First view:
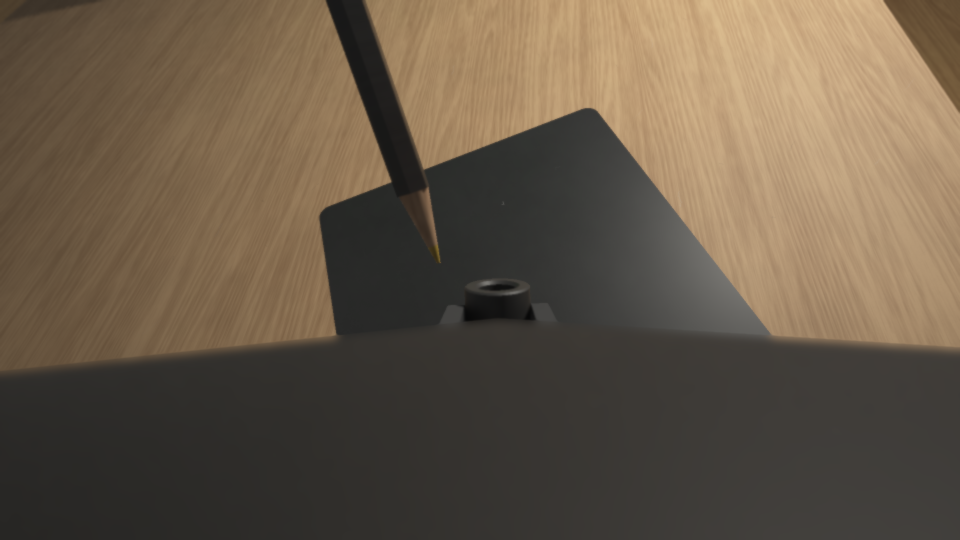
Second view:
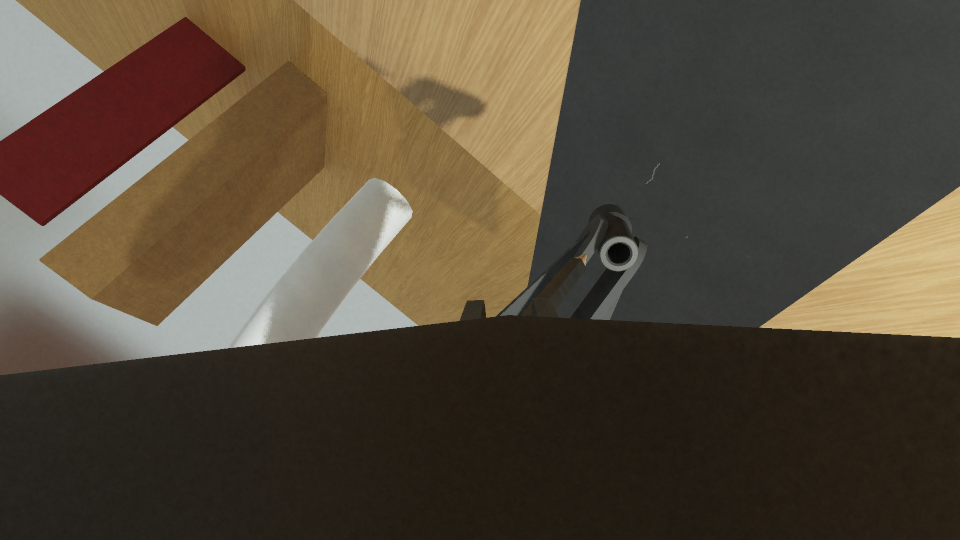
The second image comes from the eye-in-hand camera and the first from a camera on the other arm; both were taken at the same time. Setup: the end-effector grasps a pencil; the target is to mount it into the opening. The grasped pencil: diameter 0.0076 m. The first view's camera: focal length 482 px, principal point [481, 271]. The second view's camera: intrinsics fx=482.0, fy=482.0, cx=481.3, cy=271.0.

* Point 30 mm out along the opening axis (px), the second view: [630, 285]
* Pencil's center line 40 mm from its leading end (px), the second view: [558, 289]

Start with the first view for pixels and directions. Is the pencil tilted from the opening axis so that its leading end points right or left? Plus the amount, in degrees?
Right, 16°

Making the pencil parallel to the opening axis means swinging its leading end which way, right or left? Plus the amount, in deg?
Left, 16°
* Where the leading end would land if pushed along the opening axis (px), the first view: [440, 292]
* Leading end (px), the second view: [585, 254]
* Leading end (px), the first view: [438, 262]
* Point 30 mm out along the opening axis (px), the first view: [493, 151]
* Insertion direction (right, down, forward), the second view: [0.14, -0.39, 0.91]
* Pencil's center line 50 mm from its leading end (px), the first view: [353, 21]
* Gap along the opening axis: 6.6 mm

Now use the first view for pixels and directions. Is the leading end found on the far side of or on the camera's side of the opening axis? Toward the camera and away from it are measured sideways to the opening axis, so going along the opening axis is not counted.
Camera's side
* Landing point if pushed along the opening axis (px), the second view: [584, 248]

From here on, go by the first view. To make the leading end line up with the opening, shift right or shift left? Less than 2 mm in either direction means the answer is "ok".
Right

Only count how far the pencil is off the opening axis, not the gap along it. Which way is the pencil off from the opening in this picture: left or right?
left
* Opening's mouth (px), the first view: [497, 285]
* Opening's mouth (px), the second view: [619, 254]

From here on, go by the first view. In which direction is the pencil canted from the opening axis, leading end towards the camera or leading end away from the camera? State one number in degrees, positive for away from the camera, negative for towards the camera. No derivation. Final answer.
3

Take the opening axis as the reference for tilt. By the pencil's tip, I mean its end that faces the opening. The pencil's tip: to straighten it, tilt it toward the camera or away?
Toward, by 3°.

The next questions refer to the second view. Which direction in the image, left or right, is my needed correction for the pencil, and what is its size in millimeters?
Right, 12.3 mm
